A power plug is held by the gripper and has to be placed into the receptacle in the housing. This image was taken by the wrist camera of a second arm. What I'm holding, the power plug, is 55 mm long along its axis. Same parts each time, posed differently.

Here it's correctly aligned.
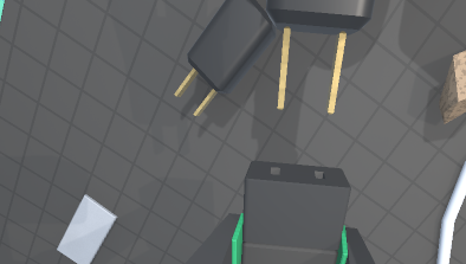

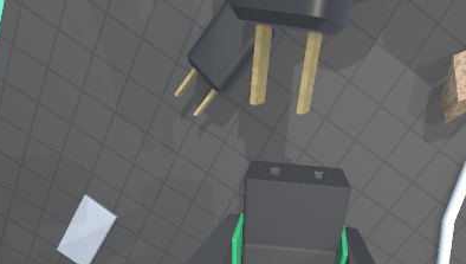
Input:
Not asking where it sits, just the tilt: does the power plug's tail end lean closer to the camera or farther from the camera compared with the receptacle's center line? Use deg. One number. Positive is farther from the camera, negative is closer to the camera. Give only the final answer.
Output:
-2
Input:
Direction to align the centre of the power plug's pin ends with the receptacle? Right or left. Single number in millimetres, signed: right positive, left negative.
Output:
7
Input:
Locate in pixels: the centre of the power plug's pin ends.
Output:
(279, 109)
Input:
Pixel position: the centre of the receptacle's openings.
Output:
(297, 172)

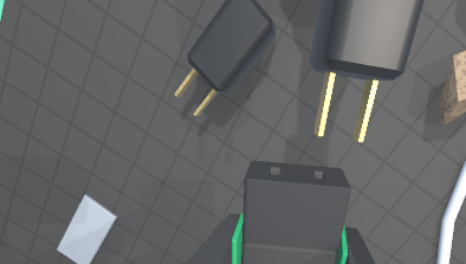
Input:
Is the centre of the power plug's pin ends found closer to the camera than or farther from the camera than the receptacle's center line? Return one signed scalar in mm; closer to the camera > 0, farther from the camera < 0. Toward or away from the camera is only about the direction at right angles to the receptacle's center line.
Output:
-17
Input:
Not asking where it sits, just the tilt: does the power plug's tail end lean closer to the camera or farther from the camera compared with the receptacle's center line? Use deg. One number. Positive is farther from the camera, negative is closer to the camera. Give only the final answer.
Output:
4
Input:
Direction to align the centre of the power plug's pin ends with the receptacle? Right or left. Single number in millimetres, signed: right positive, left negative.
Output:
-10
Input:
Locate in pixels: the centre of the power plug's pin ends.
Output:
(337, 138)
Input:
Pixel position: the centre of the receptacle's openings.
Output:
(297, 172)

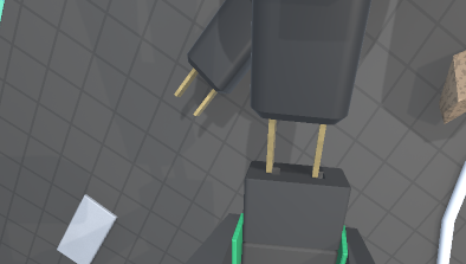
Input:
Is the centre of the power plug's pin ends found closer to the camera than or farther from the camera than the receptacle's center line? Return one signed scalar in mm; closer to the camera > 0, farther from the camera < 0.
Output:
1
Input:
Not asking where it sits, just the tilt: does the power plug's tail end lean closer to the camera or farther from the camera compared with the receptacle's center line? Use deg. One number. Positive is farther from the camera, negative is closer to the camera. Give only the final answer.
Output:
-12
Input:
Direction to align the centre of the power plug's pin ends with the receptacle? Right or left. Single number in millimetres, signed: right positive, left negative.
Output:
2
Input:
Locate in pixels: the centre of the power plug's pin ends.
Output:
(292, 170)
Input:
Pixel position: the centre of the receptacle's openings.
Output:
(297, 172)

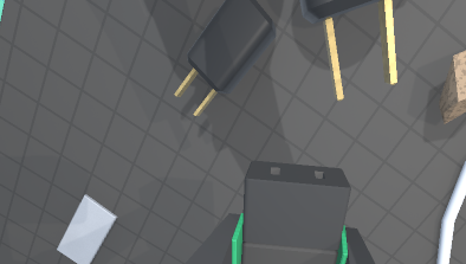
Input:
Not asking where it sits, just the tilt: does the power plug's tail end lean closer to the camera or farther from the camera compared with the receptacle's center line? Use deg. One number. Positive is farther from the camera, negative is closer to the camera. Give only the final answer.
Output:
-4
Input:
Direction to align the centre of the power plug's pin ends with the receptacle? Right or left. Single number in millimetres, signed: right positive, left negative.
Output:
-14
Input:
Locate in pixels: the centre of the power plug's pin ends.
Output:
(364, 91)
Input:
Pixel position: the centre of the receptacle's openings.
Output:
(297, 172)

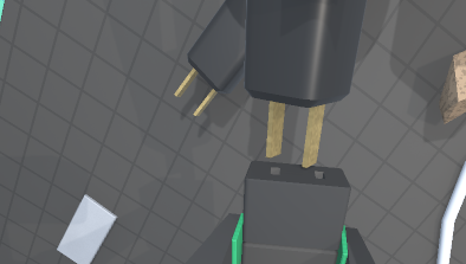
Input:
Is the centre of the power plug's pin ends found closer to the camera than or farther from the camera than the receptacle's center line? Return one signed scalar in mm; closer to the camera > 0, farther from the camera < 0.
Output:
-9
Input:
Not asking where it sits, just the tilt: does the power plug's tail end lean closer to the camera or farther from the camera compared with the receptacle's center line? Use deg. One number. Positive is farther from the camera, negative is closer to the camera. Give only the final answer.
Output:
-3
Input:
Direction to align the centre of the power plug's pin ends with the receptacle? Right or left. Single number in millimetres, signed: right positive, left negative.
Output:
2
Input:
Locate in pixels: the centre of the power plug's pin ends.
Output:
(290, 160)
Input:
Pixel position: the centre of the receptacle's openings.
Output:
(297, 172)
